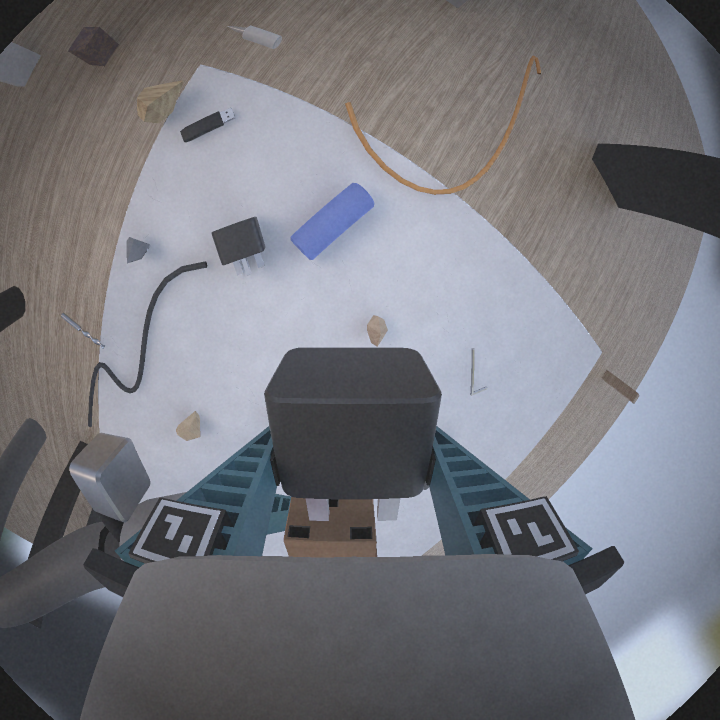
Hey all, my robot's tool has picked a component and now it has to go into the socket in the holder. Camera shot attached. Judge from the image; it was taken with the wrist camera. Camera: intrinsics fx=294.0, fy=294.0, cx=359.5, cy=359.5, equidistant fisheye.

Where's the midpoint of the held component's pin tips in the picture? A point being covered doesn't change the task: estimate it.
(352, 496)
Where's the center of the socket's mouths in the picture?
(331, 512)
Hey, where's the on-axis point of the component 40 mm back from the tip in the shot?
(352, 400)
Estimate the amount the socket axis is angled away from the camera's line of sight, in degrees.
37.5°
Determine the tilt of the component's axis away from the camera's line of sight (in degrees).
40.3°
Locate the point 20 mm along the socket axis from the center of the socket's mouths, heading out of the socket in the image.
(327, 476)
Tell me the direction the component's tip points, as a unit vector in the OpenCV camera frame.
[-0.01, 0.92, 0.39]
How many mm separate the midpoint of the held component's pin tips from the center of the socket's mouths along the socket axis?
10 mm
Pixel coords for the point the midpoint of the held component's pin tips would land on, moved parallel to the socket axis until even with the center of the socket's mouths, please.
(353, 513)
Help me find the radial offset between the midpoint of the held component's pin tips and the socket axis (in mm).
8 mm
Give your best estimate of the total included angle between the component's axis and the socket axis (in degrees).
0.2°
